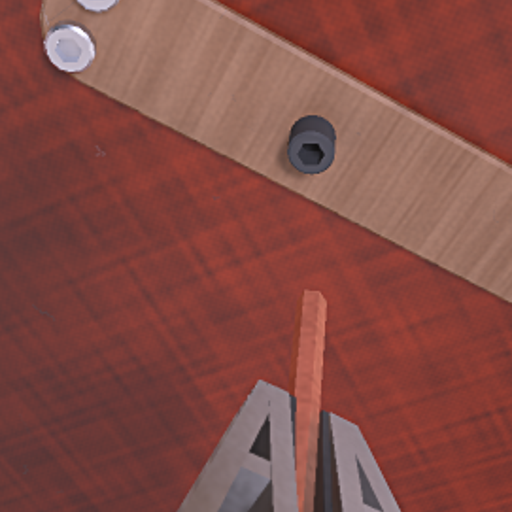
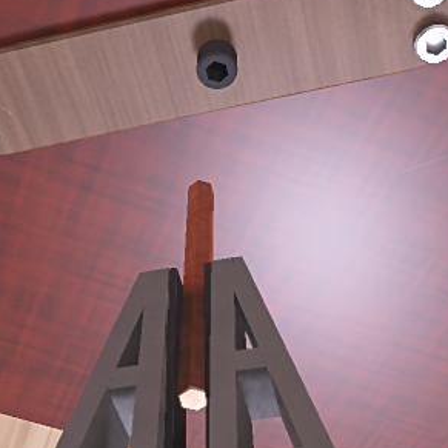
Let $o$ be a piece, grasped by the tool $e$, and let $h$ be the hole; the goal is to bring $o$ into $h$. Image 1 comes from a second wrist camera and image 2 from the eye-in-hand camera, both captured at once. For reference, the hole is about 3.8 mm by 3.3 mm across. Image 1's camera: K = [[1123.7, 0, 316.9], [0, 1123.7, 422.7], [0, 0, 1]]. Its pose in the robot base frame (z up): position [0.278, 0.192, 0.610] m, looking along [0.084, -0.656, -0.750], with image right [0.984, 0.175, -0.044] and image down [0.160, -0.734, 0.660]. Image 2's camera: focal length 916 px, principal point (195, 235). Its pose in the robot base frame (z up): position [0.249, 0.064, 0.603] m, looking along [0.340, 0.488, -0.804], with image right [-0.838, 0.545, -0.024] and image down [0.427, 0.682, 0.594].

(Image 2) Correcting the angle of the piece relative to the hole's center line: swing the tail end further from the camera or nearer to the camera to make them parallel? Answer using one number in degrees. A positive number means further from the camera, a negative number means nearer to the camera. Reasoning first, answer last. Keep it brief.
If it were straight, the piece would be seen about 34° from end-on
It's seen about 34° from end-on
Its tail end leans 34 - 34 = 0°
So: 0

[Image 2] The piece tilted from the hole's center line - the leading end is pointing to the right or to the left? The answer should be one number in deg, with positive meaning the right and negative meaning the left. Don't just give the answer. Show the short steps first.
Leading end at (201, 189)
30 mm back along its center line: (195, 353)
If it were straight, that would be at (195, 353)
The difference has a component of 0.0 px to the left
At about 9.82 px/mm, that's 0.0 / 9.82 = 0.0 mm
Its tail end leans asin(0.0 / 30) = 0° that way
So: 0

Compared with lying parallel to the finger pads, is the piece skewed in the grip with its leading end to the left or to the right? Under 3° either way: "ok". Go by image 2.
ok

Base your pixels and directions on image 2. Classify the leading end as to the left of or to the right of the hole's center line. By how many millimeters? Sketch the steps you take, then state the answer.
Leading end at (201, 189), hole at (216, 71)
Gap along the axis ≈ 32.7 mm
Pushed straight in, it lands at (205, 74)
Its miss has a component of 11.9 px to the left
Scale that way ≈ 6.38 px/mm
Offset = 11.9 / 6.38 = 1.9 mm
So: Left, 1.9 mm

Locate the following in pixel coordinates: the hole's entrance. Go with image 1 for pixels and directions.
(311, 154)

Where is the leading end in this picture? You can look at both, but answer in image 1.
(311, 300)

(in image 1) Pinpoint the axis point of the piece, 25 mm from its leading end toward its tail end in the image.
(299, 448)

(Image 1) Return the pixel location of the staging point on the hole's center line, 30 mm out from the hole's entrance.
(298, 279)

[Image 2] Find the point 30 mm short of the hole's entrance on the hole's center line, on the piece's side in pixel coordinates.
(215, 175)

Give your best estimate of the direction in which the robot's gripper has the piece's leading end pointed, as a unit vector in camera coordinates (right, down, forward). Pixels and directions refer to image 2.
[0.02, -0.59, 0.80]

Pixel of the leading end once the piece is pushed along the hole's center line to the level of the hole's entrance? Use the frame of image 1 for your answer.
(323, 161)
